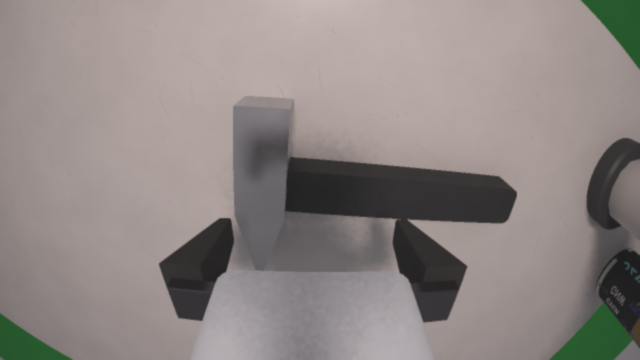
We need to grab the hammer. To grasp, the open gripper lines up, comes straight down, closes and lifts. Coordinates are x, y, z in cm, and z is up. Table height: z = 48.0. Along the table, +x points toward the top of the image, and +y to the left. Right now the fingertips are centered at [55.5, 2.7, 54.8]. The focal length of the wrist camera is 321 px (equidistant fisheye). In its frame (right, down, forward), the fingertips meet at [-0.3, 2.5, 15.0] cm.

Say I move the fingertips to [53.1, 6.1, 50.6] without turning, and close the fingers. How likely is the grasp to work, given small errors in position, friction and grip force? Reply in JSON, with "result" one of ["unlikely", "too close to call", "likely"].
{"result": "too close to call"}

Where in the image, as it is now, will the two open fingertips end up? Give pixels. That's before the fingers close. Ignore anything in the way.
[202, 223] and [322, 226]

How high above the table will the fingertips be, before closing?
2.6 cm

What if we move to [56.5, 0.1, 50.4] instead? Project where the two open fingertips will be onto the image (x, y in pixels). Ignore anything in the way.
[291, 174] and [421, 175]

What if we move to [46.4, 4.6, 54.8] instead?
[227, 341] and [345, 345]

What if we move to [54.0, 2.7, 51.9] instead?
[246, 223] and [380, 224]

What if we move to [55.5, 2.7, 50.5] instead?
[249, 190] and [379, 191]

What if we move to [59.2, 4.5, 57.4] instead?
[160, 183] and [370, 185]

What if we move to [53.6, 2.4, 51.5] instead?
[253, 225] and [383, 226]

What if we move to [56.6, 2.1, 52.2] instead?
[251, 185] and [396, 186]
